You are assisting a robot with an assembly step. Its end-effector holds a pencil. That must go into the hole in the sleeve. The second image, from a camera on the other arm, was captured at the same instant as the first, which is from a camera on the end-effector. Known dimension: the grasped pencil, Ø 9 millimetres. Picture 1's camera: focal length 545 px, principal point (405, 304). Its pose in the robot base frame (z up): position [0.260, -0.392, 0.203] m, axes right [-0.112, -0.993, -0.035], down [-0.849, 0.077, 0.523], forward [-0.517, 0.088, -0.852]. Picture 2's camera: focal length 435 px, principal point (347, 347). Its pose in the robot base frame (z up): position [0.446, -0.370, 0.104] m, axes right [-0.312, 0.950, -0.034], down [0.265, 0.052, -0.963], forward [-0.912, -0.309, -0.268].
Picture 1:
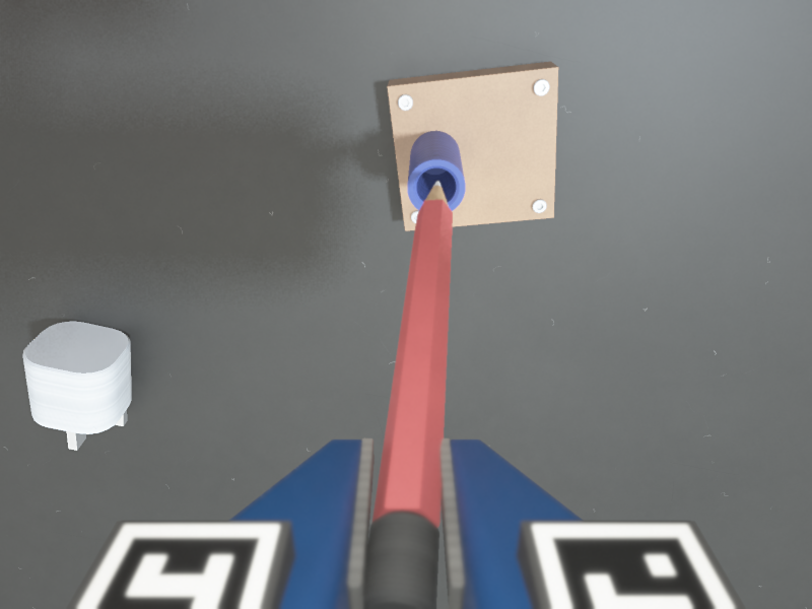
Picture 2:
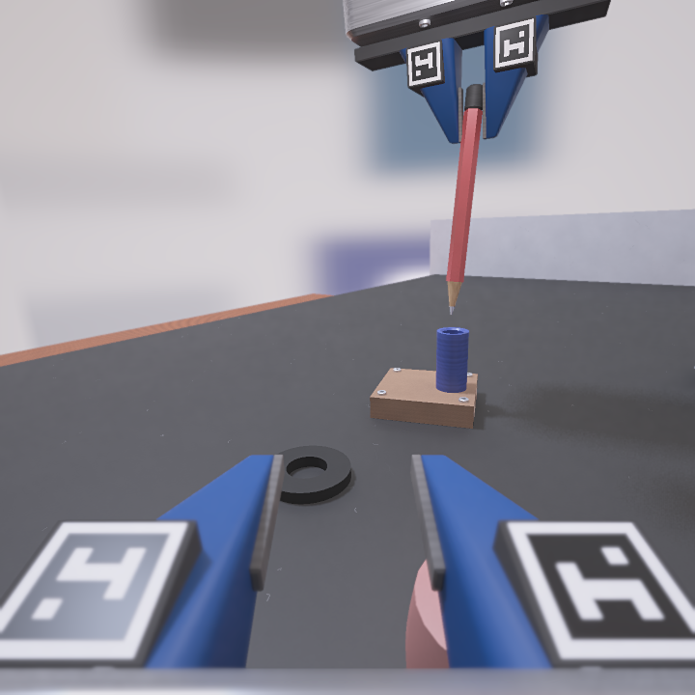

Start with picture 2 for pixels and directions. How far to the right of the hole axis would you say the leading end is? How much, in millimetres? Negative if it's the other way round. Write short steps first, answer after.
Leading end at (451, 314), hole at (452, 330)
Gap along the axis ≈ 10.2 mm
Pushed straight in, it lands at (450, 333)
Its miss has a component of 2.2 px left
Scale that way ≈ 1.87 px/mm
Offset = 2.2 / 1.87 = 1.2 mm
=> -1.2
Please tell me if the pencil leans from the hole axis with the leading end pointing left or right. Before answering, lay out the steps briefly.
Leading end at (451, 314)
50 mm back along its center line: (461, 218)
If it were straight, that would be at (454, 217)
The difference has a component of 7.7 px right
At about 2.01 px/mm, that's 7.7 / 2.01 = 3.8 mm
Its back end leans asin(3.8 / 50) = 4° that way, so its leading end points left
=> left
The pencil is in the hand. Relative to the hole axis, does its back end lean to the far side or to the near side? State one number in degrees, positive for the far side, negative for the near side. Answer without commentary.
6
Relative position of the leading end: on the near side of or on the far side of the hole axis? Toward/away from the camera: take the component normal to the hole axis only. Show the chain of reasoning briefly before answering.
Picture 2: leading end at (451, 314), hole at (452, 330)
Picture 1: leading end at (437, 182), hole at (436, 188)
Let g be the gap along the axis, d the offset away from picture 2's camera, and s the offset to the right in picture 2
s ≈ -1.2 mm
In picture 2 it looks 8.7 mm out along the axis: 0.97 g + 0.23 d = 8.7
In picture 1 it looks -1.6 mm out along the axis: 0.33 g + 0.93 d + 0.12 s = -1.6
Solving: g = 10.2 mm, d = -5.2 mm
=> near side
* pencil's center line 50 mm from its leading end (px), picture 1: (427, 291)
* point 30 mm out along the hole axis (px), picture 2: (454, 276)
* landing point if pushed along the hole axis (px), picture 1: (437, 170)
